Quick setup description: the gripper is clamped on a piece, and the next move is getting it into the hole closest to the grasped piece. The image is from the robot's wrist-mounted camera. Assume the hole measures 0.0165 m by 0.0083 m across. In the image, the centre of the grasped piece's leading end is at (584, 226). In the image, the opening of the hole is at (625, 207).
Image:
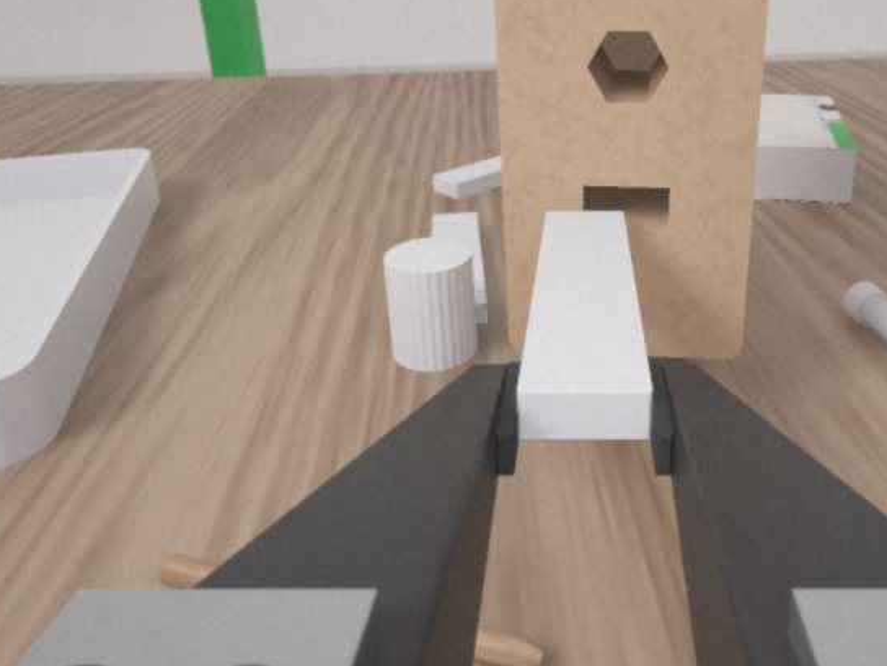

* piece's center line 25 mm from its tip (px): (584, 275)
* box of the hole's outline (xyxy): [582, 185, 669, 228]
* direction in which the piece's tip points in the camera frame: [0.00, -0.28, 0.96]
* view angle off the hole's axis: 21°
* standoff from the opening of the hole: 2.7 mm
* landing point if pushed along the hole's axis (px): (585, 221)
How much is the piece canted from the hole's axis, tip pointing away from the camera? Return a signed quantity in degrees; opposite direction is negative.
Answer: 5
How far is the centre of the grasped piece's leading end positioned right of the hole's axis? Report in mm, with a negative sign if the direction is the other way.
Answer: -7.1
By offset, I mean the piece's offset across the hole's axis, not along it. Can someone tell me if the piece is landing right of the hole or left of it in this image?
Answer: It's landing left of it.
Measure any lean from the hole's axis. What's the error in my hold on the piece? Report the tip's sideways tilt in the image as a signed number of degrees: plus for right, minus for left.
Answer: -4°
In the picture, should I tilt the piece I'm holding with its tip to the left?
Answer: No
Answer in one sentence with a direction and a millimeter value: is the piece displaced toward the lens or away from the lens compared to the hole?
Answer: It is displaced 4.3 mm away from the lens.
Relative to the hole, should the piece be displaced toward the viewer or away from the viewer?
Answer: Toward the viewer
